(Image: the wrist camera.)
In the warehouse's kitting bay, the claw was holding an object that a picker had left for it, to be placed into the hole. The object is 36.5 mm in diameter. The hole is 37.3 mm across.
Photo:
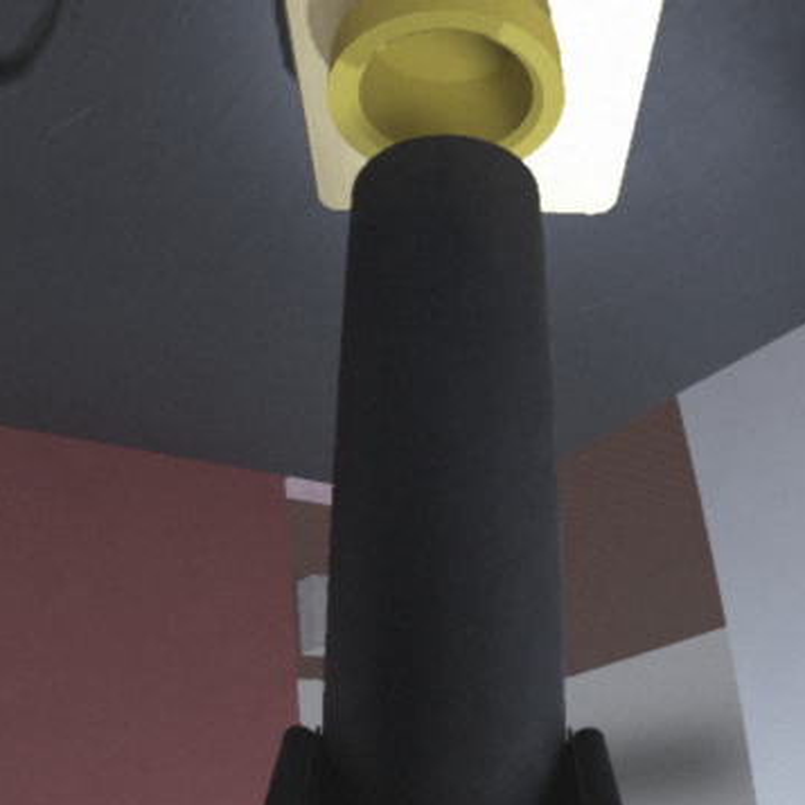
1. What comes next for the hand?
It's lined up and straight, so guide it straight in.
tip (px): (445, 199)
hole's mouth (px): (446, 102)
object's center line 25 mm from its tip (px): (445, 304)
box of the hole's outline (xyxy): [357, 36, 534, 159]
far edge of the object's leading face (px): (445, 255)
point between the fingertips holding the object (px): (443, 786)
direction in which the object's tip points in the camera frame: [0.01, -0.95, 0.33]
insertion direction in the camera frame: [0.01, -0.94, 0.33]
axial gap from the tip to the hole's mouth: 28.3 mm
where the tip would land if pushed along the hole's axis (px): (445, 101)
